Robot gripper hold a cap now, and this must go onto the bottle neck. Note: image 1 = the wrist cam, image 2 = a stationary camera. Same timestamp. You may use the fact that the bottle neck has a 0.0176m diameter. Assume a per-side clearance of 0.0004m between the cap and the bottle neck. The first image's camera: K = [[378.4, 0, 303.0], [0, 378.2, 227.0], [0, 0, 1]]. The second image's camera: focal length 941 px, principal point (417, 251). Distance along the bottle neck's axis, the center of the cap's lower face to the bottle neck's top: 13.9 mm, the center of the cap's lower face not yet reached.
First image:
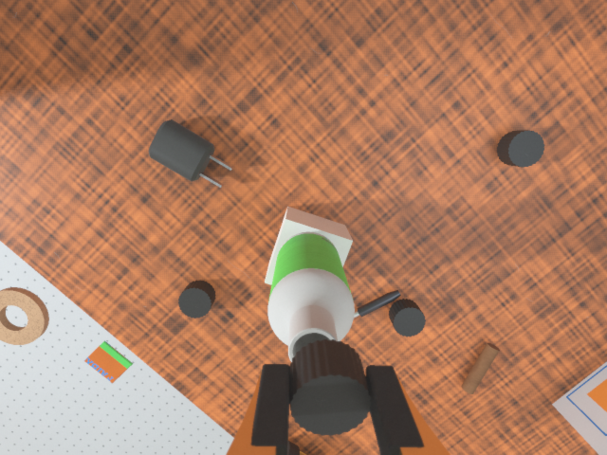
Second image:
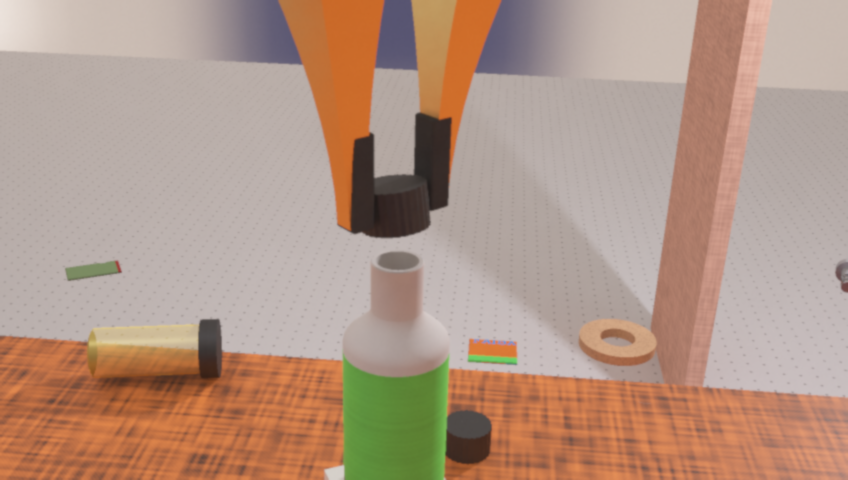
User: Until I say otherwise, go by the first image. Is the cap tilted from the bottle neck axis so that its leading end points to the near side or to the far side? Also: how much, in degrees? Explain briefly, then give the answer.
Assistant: If it were straight, the cap would be seen about 34° from end-on
It's seen about 43° from end-on
Its tail end leans 43 - 34 = 9° to the far side, so its leading end points to the near side
Answer: near side, 9°
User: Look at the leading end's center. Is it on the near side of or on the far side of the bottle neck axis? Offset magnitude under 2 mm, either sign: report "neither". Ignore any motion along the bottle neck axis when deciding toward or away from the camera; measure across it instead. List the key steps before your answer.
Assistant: The first image: leading end at (325, 368), bottle neck at (313, 351)
The second image: leading end at (396, 226), bottle neck at (397, 260)
Let g be the gap along the axis, d the offset away from the first image's camera, and s the offset to the right in the first image
s ≈ 3.5 mm
In the first image it looks 5.1 mm out along the axis: 0.53 g + 0.85 d - 0.02 s = 5.1
In the second image it looks 10.7 mm out along the axis: 0.9 g + 0.3 d - 0.31 s = 10.7
Solving: g = 14.0 mm, d = -2.6 mm
Answer: near side
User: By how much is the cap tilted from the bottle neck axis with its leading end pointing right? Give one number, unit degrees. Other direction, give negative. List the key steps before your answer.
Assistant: Leading end at (325, 368)
10 mm back along its center line: (329, 394)
If it were straight, that would be at (328, 390)
The difference has a component of 0.8 px right
At about 3.56 px/mm, that's 0.8 / 3.56 = 0.2 mm
Its tail end leans asin(0.2 / 10) = 1° that way, so its leading end points left
Answer: -1
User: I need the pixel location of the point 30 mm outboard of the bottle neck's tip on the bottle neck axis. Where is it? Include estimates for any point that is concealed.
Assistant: (317, 414)
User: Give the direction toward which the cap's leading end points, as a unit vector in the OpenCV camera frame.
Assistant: [-0.04, -0.38, 0.92]
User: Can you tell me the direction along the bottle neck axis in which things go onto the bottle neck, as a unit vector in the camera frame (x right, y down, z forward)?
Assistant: [-0.01, -0.24, 0.97]
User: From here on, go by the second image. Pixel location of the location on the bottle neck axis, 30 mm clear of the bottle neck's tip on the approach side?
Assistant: (398, 174)
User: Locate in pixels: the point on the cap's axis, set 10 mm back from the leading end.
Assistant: (392, 196)
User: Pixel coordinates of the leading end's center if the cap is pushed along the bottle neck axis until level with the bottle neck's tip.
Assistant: (395, 266)
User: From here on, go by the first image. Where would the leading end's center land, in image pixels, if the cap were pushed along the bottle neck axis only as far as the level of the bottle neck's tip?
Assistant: (323, 344)
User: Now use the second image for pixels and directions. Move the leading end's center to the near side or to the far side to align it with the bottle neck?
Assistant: far side
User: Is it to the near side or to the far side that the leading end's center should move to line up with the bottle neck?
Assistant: far side
